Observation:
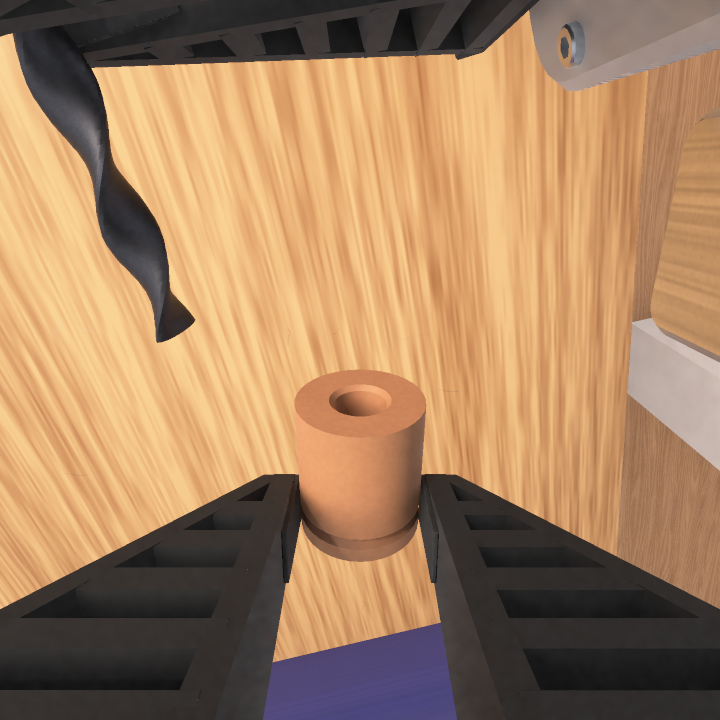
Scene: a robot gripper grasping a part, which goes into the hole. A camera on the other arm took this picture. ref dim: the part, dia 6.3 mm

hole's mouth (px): [360, 399]
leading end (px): [176, 330]
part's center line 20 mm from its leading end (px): [106, 177]
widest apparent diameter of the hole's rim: 52 px
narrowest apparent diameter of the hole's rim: 27 px
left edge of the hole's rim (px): [334, 402]
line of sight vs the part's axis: 66°
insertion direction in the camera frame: [0.00, 0.90, 0.44]
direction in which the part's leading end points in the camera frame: [0.18, 0.81, 0.55]
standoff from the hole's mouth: 11 mm
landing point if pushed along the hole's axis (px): [188, 402]

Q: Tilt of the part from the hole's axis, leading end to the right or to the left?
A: right

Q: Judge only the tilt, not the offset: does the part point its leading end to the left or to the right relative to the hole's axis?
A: right

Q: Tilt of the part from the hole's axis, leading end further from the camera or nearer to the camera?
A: further

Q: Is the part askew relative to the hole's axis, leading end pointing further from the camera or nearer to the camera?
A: further

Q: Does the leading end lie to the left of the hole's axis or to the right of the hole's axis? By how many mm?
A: 24 mm left

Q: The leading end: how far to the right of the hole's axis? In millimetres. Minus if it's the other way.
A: -24
